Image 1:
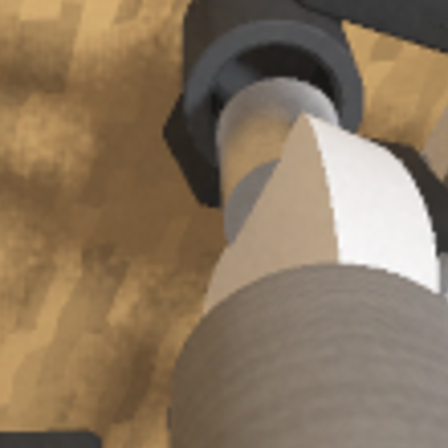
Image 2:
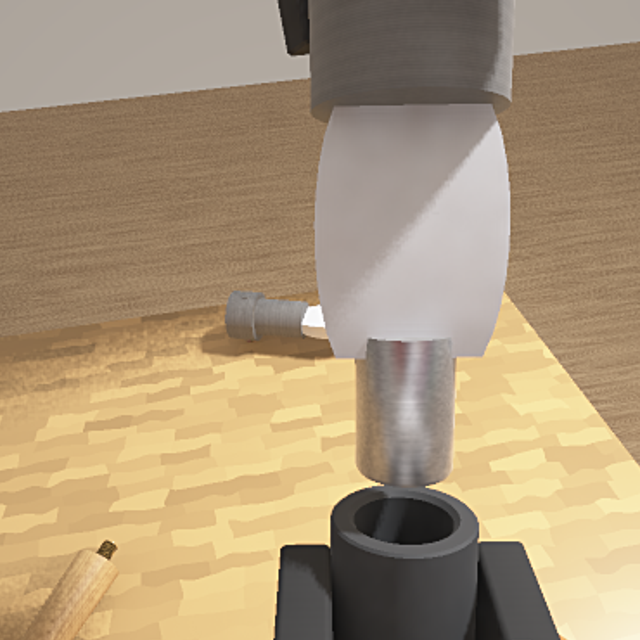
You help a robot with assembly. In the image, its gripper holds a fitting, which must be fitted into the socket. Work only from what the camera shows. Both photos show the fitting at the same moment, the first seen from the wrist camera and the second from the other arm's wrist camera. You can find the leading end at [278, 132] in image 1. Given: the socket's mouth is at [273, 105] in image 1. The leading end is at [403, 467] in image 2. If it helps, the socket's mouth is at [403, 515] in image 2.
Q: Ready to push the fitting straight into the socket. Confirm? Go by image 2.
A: Yes. It's lined up and straight, so slide it straight in.
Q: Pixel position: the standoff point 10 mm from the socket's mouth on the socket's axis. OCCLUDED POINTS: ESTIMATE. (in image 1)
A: [280, 141]
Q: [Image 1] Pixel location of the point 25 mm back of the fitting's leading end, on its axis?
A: [298, 240]
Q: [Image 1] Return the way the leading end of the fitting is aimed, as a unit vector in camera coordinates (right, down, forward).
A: [0.02, -0.32, 0.95]
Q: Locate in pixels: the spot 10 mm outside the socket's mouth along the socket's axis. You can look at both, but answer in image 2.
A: [404, 453]
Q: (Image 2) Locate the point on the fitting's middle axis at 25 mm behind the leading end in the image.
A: [405, 304]
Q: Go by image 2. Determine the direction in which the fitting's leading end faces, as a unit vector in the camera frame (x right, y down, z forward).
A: [0.01, 0.98, 0.18]
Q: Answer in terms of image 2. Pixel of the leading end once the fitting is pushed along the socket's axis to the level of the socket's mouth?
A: [403, 514]
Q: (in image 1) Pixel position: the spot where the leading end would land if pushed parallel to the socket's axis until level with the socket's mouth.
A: [273, 105]
